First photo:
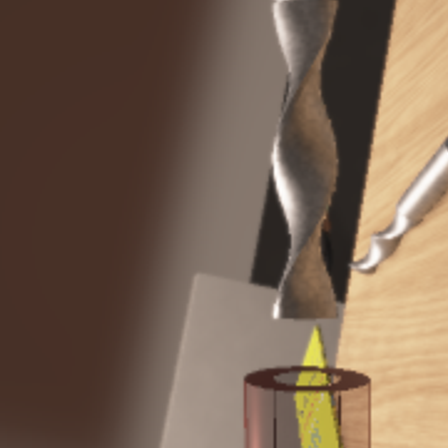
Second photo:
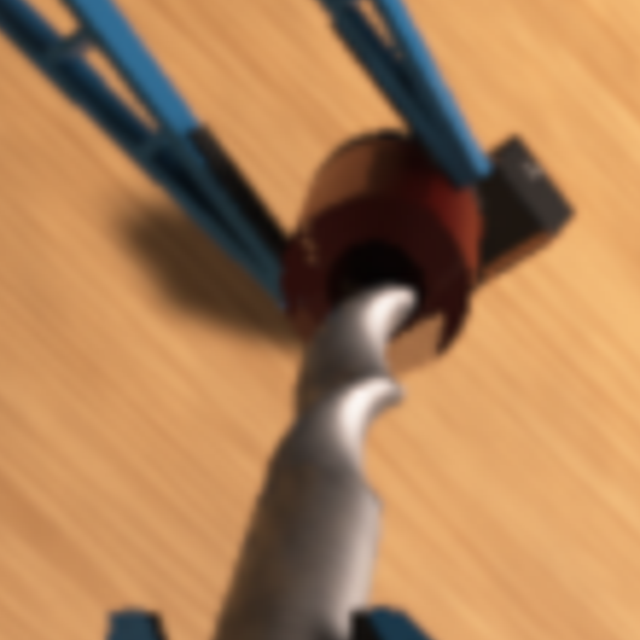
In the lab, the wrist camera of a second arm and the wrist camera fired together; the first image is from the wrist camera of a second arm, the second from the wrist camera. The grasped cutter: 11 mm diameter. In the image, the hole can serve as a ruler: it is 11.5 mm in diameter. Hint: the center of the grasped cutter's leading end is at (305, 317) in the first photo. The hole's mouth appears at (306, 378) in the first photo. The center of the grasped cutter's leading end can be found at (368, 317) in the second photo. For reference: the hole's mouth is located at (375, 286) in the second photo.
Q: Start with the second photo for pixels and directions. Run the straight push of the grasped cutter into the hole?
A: Yes. It's lined up and straight, so slide it straight in.
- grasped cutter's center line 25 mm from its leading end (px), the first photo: (305, 172)
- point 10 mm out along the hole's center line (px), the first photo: (306, 321)
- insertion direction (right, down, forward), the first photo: [0.02, 1.00, 0.06]
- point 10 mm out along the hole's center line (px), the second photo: (368, 315)
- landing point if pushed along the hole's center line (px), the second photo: (375, 286)
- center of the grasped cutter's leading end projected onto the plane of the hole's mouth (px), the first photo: (306, 378)
